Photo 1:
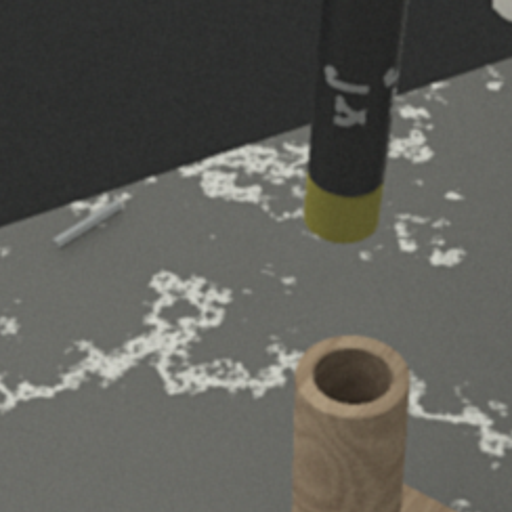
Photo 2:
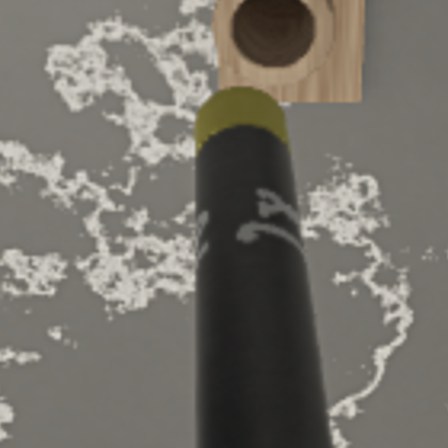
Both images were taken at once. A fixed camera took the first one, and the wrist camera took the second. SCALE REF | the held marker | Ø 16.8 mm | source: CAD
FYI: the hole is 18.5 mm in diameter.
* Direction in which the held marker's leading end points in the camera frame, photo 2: [-0.10, -0.59, 0.80]
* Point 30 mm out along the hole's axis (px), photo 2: (269, 92)

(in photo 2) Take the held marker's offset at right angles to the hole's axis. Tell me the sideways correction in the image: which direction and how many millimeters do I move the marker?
Right, 4.9 mm

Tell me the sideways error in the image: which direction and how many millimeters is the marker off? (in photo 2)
Left, 4.9 mm
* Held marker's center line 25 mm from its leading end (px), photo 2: (246, 202)
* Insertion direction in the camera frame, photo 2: [-0.01, -0.55, 0.83]
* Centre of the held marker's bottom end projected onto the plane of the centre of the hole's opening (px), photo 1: (335, 365)
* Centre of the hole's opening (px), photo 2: (273, 30)
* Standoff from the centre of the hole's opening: 42.6 mm
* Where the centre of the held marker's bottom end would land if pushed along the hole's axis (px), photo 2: (250, 30)
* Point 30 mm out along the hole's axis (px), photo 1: (357, 273)
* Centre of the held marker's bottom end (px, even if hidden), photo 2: (240, 123)

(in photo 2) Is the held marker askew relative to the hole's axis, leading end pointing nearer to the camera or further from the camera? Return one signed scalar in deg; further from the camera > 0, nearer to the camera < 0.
-2.1

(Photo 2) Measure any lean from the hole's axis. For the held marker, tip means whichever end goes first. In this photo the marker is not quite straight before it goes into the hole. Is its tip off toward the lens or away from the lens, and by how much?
Toward the lens, 2.1°
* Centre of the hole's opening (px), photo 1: (352, 374)
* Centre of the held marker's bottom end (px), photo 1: (340, 220)

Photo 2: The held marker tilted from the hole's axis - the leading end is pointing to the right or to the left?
Left

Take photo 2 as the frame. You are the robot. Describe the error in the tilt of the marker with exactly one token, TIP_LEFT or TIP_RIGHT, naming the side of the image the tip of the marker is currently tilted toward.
TIP_LEFT

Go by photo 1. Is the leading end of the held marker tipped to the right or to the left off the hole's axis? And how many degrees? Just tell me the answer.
3.1 degrees left

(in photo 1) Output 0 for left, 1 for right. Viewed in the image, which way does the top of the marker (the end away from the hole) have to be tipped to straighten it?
0

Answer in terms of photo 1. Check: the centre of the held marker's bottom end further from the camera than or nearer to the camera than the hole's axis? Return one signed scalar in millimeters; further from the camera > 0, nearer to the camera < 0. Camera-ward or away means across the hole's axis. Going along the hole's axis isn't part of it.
2.5

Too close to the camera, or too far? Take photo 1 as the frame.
Too far.
